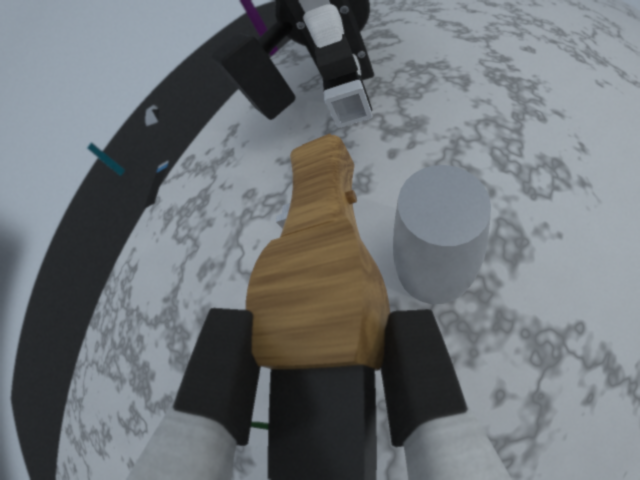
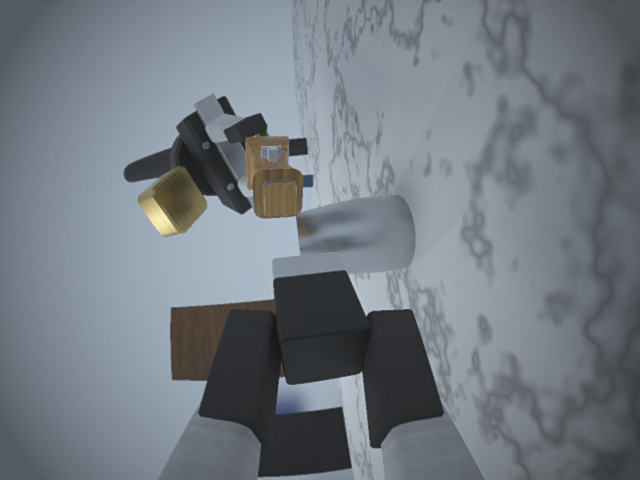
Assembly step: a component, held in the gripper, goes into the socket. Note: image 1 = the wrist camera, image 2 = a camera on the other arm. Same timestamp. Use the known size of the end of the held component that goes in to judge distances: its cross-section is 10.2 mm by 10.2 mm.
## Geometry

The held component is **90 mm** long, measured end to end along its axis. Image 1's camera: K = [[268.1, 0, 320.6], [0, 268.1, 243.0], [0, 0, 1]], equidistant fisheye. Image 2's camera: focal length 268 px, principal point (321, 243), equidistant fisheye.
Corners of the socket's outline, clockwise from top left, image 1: (330, 102), (358, 93), (366, 115), (340, 123)
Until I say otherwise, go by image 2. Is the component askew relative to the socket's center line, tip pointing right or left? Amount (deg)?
Right, 5 degrees
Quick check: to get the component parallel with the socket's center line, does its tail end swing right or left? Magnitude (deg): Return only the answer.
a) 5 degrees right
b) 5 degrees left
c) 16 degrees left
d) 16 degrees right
a
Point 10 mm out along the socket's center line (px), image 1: (352, 122)
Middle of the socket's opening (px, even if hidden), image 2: (306, 280)
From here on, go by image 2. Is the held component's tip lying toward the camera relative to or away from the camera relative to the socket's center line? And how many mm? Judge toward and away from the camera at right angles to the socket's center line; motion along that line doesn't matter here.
Toward, 11.2 mm
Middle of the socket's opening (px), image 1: (349, 108)
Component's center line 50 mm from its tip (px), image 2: (267, 162)
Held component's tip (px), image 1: (322, 149)
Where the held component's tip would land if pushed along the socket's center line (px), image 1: (320, 109)
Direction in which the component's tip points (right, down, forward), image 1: [0.01, -0.83, 0.56]
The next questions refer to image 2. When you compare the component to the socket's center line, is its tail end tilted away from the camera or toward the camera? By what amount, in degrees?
Toward, 1 degree
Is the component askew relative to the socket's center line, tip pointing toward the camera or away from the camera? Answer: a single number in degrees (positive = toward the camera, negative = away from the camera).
-1
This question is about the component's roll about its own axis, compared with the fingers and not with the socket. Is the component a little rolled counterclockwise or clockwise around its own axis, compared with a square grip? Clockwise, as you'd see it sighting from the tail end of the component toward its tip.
Counterclockwise
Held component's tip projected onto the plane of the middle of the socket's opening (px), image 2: (287, 245)
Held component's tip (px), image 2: (280, 201)
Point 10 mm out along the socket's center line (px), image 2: (301, 258)
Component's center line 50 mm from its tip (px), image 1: (322, 289)
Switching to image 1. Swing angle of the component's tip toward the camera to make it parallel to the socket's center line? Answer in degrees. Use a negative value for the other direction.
4
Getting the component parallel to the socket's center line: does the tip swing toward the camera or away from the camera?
Toward
